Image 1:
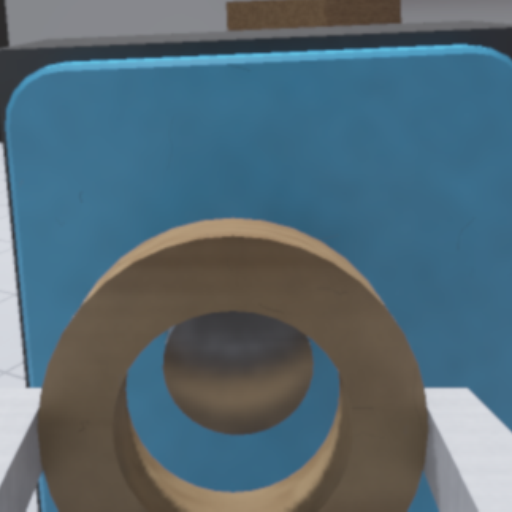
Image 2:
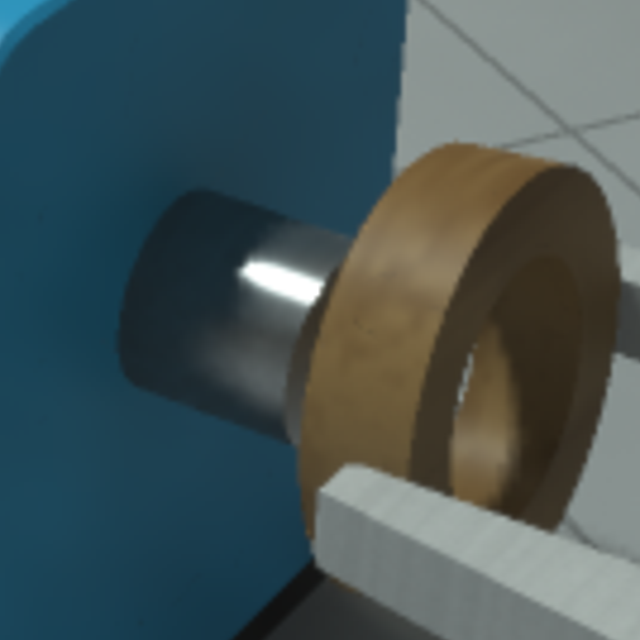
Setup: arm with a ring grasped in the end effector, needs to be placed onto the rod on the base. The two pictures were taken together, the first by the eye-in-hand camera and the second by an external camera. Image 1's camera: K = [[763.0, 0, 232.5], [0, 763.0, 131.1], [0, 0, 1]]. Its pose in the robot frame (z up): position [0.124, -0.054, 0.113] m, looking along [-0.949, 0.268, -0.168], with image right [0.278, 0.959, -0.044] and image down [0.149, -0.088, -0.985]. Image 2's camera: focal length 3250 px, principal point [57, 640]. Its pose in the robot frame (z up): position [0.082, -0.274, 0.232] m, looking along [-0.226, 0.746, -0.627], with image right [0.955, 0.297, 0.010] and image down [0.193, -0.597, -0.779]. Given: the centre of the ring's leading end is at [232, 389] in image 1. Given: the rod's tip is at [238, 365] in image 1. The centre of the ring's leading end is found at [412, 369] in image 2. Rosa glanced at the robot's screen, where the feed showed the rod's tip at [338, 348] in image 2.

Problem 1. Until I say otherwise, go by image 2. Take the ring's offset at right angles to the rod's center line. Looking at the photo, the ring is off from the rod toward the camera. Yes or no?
Yes

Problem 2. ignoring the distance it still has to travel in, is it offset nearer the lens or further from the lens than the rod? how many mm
nearer the lens, 1.1 mm

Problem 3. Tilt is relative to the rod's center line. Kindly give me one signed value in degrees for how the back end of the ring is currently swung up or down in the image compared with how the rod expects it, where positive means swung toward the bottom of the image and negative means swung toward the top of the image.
-5°

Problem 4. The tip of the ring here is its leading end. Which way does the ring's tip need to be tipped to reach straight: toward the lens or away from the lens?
Toward the lens, by 3°.

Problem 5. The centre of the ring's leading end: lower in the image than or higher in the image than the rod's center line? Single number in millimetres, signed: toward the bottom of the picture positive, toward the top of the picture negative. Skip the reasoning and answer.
-0.4
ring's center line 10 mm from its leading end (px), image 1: [233, 426]
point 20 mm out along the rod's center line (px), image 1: [239, 456]
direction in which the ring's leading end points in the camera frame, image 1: [0.00, -0.06, 1.00]
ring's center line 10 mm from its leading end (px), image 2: [512, 395]
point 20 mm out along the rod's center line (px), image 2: [535, 419]
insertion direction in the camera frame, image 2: [-0.83, -0.35, 0.42]
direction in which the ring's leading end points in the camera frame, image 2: [-0.83, -0.26, 0.48]
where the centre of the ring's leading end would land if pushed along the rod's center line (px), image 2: [335, 342]
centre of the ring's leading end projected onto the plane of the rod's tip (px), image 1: [232, 358]

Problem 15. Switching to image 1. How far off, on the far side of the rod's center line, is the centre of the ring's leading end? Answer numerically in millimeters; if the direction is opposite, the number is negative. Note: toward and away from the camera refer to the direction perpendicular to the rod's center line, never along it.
-1.0
